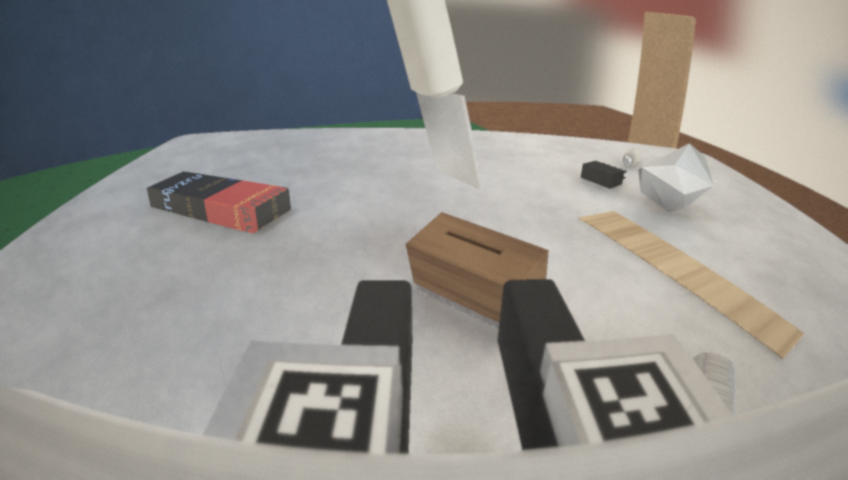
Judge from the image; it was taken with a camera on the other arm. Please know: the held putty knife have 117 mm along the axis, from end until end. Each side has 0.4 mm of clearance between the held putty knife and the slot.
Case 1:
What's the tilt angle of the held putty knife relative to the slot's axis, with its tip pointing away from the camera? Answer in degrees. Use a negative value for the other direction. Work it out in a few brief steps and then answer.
If it were straight, the held putty knife would be seen about 59° from end-on
It's seen about 60° from end-on
Its back end leans 60 - 59 = 1° away from the camera, so its tip points towards the camera
Final answer: -1
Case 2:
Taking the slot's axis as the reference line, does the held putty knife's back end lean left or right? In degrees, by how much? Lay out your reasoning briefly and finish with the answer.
Tip at [458, 179]
50 mm back along its center line: [422, 26]
If it were straight, that would be at [440, 24]
The difference has a component of 18.4 px left
At about 3.71 px/mm, that's 18.4 / 3.71 = 5.0 mm
Its back end leans asin(5.0 / 50) = 6° that way, so its tip points right
Final answer: Left, 6°
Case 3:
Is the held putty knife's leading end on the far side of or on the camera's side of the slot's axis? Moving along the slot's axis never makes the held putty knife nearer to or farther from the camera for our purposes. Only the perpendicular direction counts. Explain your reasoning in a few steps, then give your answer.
Tip at [458, 179], slot at [472, 241]
Gap along the axis ≈ 24.9 mm
Pushed straight in, it lands at [464, 238]
Its miss has a component of 3.2 px away from the camera
Scale that way ≈ 1.8 px/mm
Offset = 3.2 / 1.8 = 1.8 mm
Final answer: Far side
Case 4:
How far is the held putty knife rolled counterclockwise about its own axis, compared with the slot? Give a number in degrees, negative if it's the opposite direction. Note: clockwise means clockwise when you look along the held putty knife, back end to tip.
-15
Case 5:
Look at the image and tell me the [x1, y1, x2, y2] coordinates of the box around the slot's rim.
[445, 229, 502, 253]
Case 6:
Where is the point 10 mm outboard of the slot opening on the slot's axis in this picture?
[471, 218]
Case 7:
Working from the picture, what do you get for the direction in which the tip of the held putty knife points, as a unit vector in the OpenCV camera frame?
[0.23, 0.77, 0.60]
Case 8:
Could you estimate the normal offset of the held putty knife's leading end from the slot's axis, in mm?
3.5 mm
